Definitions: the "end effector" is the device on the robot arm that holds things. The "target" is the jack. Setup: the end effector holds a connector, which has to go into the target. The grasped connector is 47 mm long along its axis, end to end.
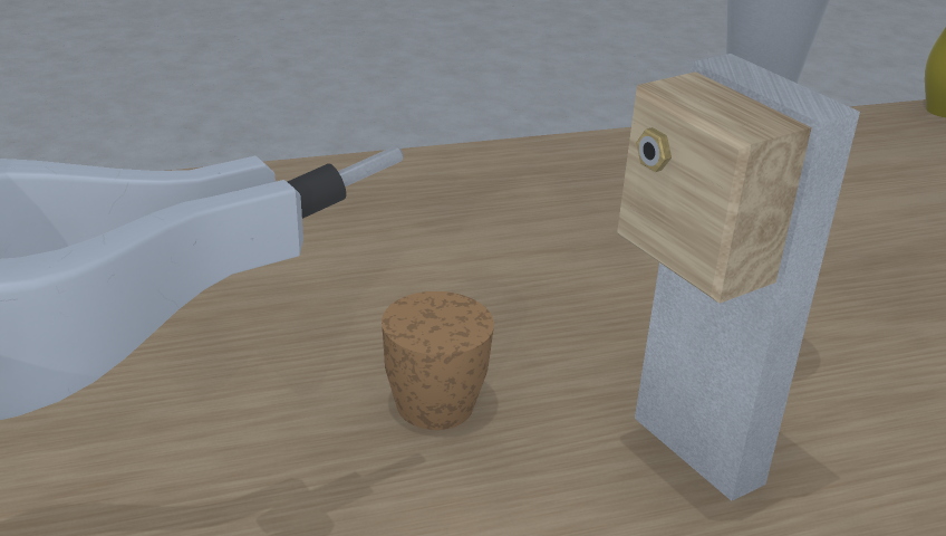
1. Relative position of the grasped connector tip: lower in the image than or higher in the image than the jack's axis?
Higher
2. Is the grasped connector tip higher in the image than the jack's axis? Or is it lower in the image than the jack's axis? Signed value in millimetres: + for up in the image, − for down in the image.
14.0
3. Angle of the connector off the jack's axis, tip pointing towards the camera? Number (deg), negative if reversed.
3
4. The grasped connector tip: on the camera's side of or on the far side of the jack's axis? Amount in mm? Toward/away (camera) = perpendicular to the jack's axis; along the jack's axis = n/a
Far side, 29.1 mm
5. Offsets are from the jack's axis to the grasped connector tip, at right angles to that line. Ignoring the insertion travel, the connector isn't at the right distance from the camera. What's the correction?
Bring it closer to the camera.
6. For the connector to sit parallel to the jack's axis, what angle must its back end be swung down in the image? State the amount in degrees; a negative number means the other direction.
-10
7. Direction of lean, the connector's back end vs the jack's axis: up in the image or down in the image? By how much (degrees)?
Down, 10 degrees
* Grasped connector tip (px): [400, 152]
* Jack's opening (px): [649, 151]
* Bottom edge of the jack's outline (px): [651, 160]
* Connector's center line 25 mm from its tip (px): [310, 193]
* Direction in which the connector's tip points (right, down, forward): [0.81, -0.42, 0.40]
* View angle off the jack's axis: 50 degrees
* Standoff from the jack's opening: 50.7 mm
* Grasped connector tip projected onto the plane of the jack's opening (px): [567, 113]
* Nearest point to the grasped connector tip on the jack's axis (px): [473, 197]
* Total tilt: 11 degrees
